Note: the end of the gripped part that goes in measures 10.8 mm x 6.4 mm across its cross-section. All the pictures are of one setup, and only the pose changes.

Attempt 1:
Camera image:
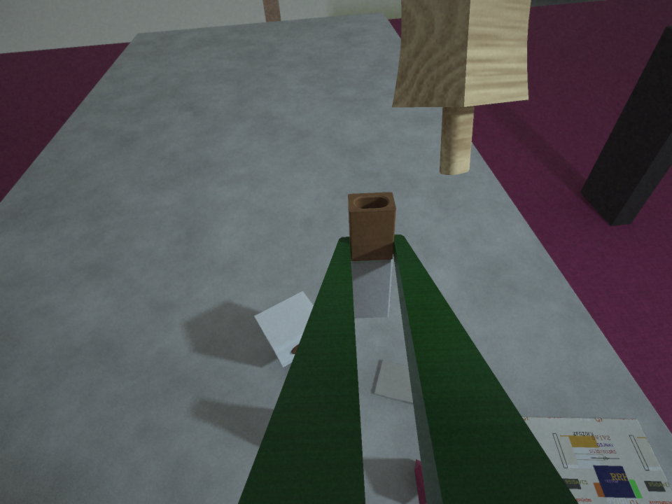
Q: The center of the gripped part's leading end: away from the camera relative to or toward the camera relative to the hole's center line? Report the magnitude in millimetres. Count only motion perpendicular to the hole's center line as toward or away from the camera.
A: Away, 8 mm

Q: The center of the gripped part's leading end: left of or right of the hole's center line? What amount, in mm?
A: Right, 26 mm

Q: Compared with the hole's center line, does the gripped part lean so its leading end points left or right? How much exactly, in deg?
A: Right, 4 degrees

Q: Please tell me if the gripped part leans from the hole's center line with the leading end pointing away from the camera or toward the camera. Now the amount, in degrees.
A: Toward, 17 degrees

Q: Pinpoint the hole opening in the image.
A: (371,201)

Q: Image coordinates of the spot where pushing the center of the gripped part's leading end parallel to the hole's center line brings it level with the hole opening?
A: (450,194)

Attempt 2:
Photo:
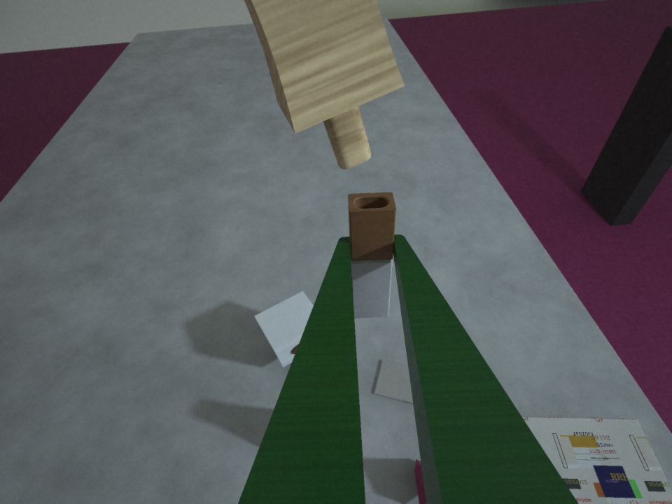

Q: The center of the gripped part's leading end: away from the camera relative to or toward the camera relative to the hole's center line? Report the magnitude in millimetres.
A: 0 mm

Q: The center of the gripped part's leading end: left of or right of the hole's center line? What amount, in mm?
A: Left, 5 mm

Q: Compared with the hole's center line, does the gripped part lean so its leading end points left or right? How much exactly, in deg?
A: Right, 14 degrees

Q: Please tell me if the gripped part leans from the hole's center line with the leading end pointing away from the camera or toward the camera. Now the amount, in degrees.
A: Away, 2 degrees

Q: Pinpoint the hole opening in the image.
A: (371,201)

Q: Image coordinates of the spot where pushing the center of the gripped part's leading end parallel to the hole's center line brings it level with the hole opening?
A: (355,202)

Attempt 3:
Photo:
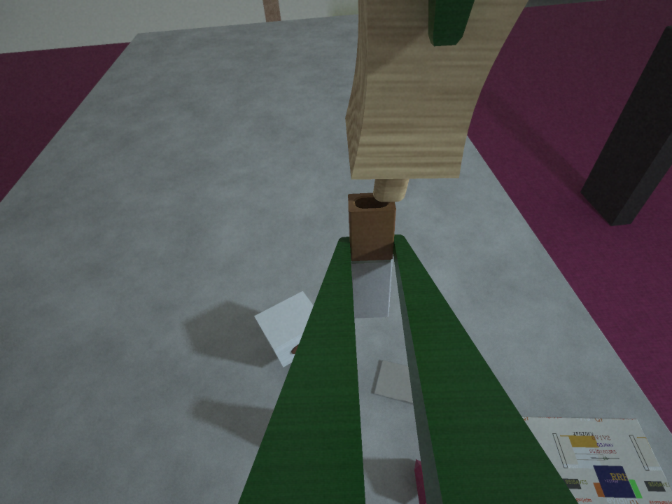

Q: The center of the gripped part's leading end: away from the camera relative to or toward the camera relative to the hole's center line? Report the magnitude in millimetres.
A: Away, 3 mm

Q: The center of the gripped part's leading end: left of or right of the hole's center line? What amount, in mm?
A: Right, 6 mm

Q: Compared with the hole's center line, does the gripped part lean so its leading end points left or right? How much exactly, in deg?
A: Left, 6 degrees

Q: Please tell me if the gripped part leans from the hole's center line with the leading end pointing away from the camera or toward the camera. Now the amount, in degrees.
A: Away, 14 degrees

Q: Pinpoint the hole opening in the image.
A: (371,201)

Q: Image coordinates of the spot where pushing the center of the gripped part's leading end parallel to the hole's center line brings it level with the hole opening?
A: (388,197)

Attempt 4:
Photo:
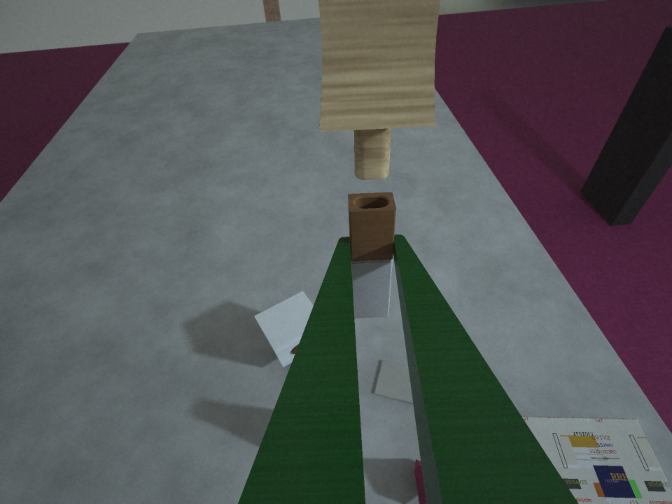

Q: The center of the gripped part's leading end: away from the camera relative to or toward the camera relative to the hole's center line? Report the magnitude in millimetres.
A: 0 mm

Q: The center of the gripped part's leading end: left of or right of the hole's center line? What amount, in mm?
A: 0 mm

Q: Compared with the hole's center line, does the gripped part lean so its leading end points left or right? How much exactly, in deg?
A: 0 degrees

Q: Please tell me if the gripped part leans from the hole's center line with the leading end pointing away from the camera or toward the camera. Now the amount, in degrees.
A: 0 degrees

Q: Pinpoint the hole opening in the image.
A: (371,201)

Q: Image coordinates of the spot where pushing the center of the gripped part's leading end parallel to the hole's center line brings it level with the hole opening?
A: (371,201)

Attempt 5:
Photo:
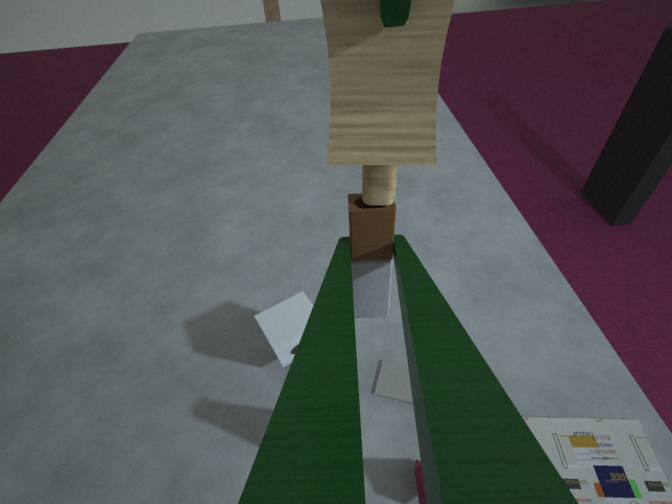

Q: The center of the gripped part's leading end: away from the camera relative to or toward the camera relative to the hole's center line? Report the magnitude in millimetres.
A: 0 mm

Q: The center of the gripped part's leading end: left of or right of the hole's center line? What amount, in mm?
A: Right, 2 mm

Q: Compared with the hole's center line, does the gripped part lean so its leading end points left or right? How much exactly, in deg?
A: 0 degrees

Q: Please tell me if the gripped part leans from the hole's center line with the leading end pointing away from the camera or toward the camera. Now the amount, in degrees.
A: Away, 1 degree

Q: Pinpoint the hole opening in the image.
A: (371,201)

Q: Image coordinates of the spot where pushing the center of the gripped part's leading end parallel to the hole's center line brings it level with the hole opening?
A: (378,201)
